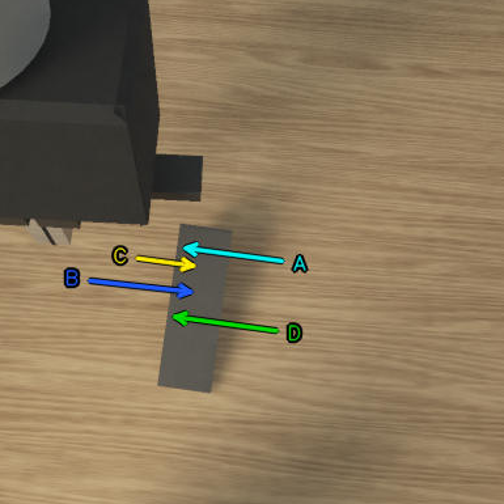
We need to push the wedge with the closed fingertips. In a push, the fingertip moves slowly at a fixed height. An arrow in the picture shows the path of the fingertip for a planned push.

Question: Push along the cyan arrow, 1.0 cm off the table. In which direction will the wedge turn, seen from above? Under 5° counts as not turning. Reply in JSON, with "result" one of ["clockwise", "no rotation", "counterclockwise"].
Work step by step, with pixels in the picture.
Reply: The push goes from (282, 261) to (185, 248).
In the picture, it goes mostly left.
The center of mass is at (198, 291).
The push's line passes above the center of mass.
Pushing left, above the center of mass, turns it counterclockwise.
Answer: {"result": "counterclockwise"}
